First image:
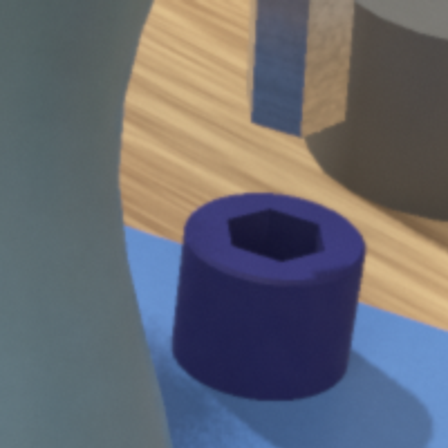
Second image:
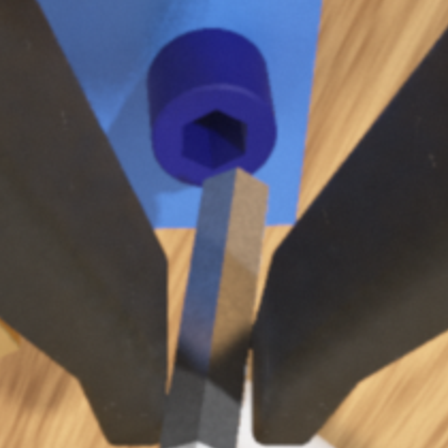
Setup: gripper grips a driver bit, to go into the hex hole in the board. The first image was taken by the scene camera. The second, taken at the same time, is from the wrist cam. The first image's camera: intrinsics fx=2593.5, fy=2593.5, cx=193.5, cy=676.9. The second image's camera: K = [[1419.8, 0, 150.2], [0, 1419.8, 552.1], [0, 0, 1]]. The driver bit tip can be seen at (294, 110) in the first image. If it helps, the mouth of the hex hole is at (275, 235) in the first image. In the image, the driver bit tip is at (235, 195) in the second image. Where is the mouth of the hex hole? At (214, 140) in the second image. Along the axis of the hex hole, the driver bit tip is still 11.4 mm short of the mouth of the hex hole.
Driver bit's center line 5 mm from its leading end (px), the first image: (297, 62)
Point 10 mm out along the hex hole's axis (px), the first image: (289, 134)
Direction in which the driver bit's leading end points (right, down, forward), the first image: [-0.02, 0.67, 0.74]
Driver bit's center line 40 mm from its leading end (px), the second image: (200, 436)
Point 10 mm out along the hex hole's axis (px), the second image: (220, 191)
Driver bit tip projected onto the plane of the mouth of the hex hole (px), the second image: (228, 136)
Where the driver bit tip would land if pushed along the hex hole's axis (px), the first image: (279, 225)
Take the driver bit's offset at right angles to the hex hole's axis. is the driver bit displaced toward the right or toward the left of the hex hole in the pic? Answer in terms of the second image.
toward the right
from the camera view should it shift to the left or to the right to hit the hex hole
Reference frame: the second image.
to the left
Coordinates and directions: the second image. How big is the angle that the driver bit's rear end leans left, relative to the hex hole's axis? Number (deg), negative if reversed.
10
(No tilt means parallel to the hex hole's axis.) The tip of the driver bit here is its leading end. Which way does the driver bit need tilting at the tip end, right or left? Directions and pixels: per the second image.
Left
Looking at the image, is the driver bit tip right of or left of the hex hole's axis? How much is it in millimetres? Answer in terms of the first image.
Right, 0.2 mm
